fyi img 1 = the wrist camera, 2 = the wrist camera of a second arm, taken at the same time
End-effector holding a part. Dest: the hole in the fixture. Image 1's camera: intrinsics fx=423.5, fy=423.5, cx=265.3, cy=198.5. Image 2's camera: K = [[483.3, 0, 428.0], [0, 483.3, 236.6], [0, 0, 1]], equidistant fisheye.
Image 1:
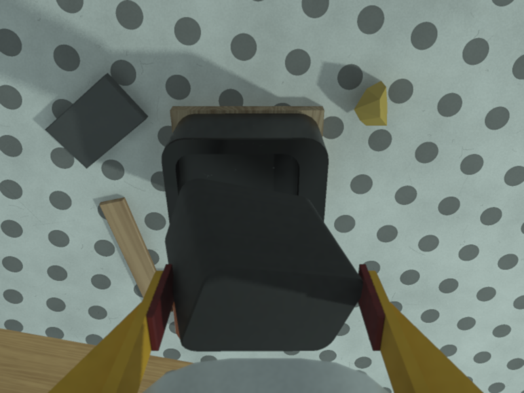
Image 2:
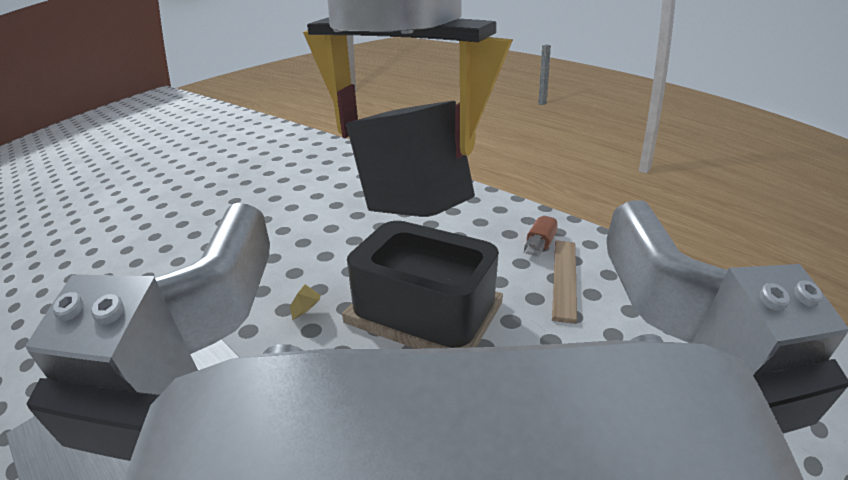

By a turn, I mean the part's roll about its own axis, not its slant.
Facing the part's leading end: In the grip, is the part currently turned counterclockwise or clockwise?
Counterclockwise
